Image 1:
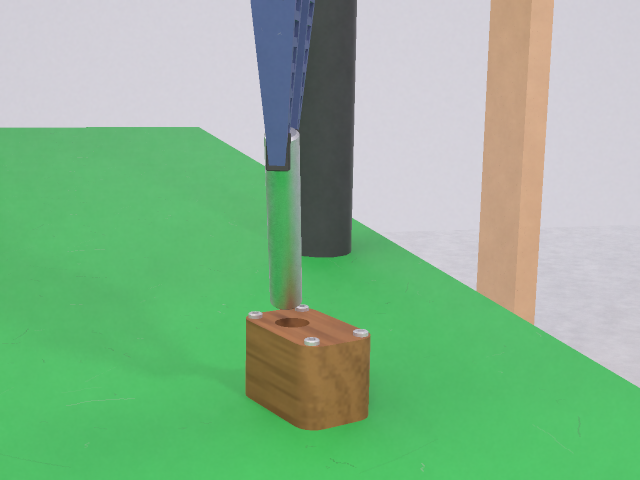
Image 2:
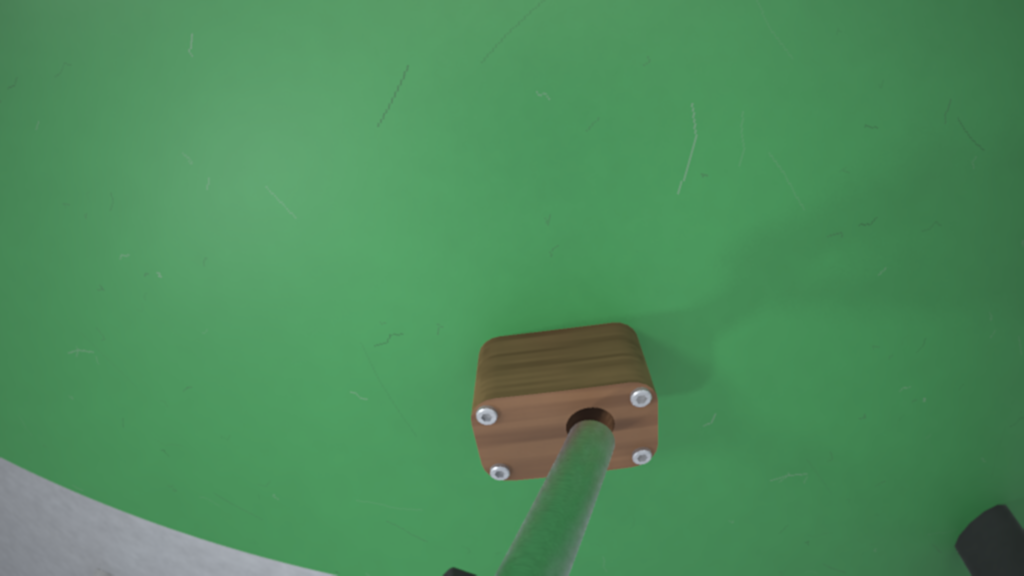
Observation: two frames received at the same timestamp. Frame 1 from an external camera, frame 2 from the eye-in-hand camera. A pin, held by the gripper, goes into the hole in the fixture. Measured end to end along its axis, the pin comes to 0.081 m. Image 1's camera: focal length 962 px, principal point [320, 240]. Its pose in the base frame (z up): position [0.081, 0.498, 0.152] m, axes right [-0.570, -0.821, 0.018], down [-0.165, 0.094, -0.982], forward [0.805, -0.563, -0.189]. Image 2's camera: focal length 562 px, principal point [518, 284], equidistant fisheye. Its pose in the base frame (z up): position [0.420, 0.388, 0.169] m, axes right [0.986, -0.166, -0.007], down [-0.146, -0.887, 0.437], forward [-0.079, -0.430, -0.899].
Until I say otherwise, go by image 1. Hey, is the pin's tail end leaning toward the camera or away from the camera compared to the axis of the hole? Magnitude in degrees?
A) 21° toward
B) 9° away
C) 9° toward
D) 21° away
A
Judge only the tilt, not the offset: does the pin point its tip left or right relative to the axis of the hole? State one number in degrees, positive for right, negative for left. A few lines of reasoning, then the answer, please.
Tip at [286, 302]
50 mm back along its center line: [283, 201]
If it were straight, that would be at [287, 188]
The difference has a component of 3.6 px left
At about 2.4 px/mm, that's 3.6 / 2.4 = 1.5 mm
Its tail end leans asin(1.5 / 50) = 2° that way, so its tip points right
Final answer: 2
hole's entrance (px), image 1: [292, 322]
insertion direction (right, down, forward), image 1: [-0.02, 0.98, 0.19]
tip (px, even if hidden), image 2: [592, 439]
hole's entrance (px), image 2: [590, 426]
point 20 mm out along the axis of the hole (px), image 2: [596, 471]
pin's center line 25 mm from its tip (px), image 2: [571, 487]
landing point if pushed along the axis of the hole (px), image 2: [589, 418]
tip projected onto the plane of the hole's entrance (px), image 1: [286, 323]
